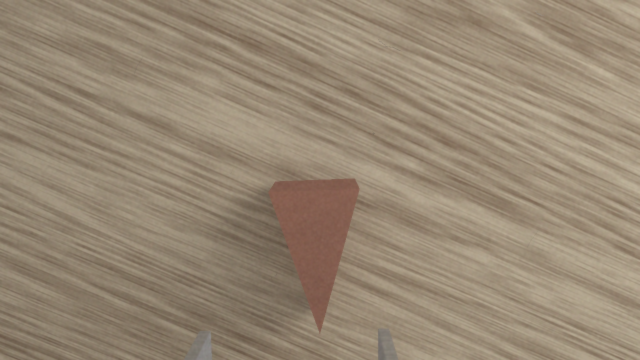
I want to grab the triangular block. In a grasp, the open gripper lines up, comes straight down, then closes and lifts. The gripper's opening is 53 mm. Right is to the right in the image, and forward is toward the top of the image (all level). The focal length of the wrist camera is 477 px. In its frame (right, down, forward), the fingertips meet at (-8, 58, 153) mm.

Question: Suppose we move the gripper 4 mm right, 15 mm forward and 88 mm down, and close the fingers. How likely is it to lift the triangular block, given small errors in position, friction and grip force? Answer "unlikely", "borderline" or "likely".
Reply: borderline

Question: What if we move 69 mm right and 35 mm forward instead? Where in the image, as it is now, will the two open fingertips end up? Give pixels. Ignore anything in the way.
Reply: (432, 254) and (604, 252)

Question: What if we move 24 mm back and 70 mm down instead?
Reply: (248, 329) and (359, 328)
